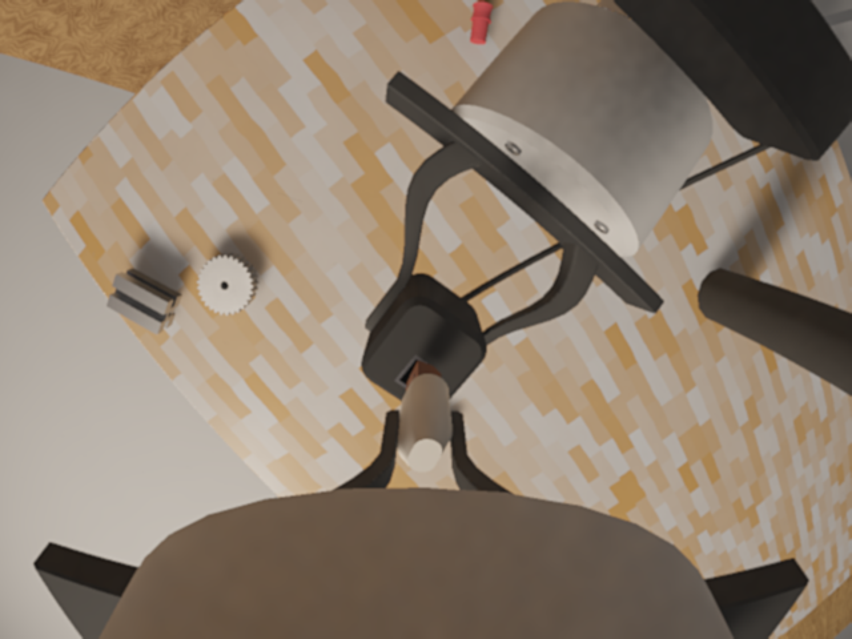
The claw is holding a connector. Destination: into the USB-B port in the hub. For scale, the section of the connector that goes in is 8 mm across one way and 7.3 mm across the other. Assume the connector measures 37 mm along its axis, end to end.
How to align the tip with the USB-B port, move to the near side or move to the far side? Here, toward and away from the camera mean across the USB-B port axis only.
Far side
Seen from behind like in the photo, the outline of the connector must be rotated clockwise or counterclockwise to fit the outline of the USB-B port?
clockwise
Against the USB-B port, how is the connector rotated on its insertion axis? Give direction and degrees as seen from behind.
Anticlockwise 13°
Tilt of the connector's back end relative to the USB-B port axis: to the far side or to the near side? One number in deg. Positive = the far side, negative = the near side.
0
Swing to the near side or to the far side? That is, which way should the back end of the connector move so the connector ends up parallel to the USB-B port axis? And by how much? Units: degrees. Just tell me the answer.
0°
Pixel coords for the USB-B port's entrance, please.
(418, 376)
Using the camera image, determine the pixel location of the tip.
(424, 376)
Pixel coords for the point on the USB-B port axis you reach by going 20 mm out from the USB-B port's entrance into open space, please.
(417, 412)
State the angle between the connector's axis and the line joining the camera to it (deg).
26
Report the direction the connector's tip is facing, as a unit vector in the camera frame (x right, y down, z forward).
[0.00, -0.34, 0.94]
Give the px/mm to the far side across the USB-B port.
3.1
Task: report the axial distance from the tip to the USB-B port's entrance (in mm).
5
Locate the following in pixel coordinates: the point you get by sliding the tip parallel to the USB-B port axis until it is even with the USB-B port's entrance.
(424, 368)
